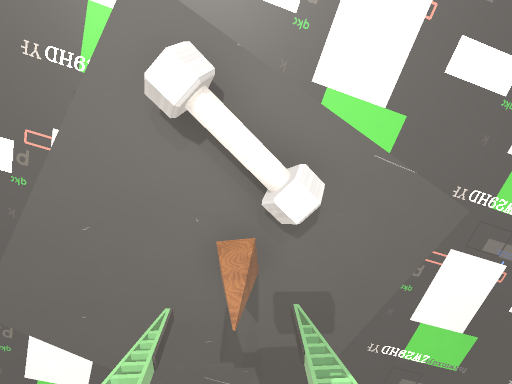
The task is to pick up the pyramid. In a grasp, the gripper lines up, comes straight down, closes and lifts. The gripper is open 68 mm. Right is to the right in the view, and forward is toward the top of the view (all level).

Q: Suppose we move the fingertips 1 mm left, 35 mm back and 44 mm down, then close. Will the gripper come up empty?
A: No

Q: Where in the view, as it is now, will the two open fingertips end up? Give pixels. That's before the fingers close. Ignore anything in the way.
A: [191, 309] and [278, 306]

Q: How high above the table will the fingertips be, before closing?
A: 77 mm
